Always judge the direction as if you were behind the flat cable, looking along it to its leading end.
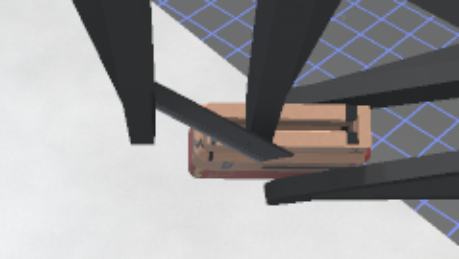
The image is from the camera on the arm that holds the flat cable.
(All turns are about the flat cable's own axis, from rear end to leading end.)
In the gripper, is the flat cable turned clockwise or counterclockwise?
clockwise
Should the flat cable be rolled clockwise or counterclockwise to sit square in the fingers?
counterclockwise
